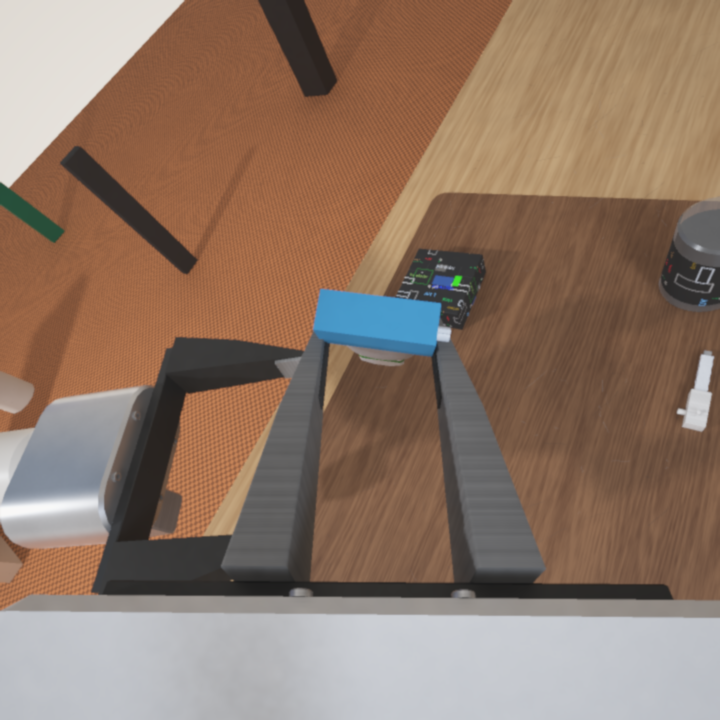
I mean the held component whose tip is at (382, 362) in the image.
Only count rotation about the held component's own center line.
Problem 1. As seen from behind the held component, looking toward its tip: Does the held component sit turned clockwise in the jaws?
yes
